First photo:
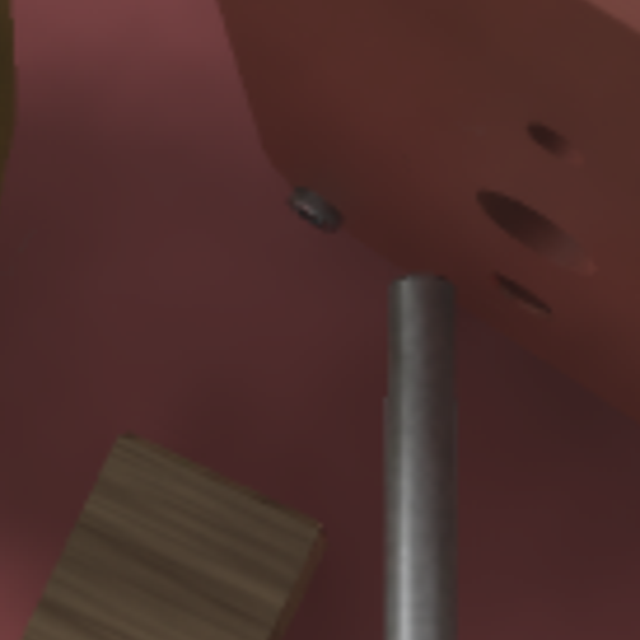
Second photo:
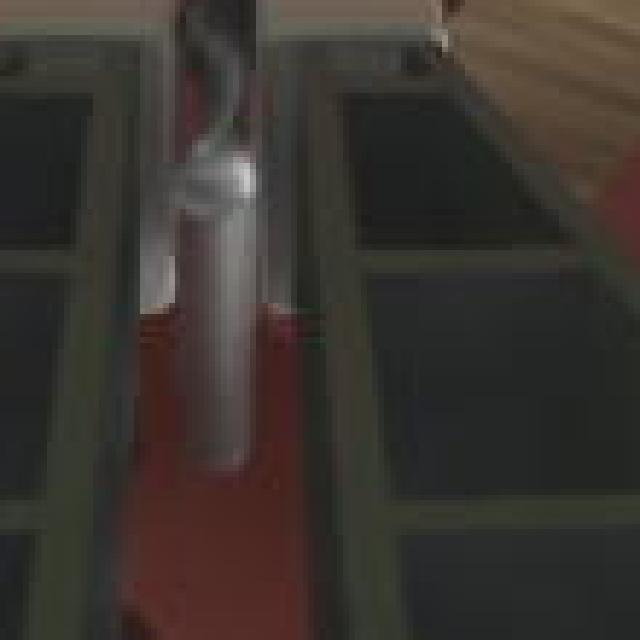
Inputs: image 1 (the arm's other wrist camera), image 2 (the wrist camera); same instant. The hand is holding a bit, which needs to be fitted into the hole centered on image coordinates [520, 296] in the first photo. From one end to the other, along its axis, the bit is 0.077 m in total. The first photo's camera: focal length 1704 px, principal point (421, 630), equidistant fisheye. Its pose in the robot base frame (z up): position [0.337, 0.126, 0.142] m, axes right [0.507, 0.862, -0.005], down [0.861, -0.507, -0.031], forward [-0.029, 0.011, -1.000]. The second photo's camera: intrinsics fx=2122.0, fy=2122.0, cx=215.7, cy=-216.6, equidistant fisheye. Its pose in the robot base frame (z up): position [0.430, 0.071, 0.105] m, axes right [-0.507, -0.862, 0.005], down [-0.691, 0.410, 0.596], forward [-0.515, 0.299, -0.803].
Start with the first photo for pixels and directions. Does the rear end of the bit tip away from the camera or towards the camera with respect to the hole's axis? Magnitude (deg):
Towards, 9°
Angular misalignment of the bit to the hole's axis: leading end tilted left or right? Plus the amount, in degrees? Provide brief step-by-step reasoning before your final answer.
Leading end at (421, 281)
20 mm back along its center line: (421, 519)
If it were straight, that would be at (285, 481)
The difference has a component of 133.5 px right
At about 12.36 px/mm, that's 133.5 / 12.36 = 10.8 mm
Its rear end leans asin(10.8 / 20) = 33° that way, so its leading end points left
So: Left, 33°
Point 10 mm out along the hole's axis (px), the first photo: (453, 394)
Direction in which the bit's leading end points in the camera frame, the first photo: [0.00, -0.99, 0.10]
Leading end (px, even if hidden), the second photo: (215, 448)
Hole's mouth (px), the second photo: (113, 434)
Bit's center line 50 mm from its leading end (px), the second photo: (215, 29)
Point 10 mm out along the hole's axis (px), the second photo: (181, 372)
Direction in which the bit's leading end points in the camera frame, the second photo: [0.00, 0.76, 0.65]
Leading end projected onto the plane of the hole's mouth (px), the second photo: (190, 469)
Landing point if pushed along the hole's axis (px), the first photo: (445, 246)
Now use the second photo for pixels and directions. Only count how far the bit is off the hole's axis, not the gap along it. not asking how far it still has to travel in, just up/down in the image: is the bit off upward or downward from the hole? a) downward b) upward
a
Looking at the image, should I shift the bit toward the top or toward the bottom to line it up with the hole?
Shift it toward the top of the image.
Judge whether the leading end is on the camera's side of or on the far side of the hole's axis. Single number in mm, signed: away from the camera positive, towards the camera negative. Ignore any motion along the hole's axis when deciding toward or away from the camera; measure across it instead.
3.9
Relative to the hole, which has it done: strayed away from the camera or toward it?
away
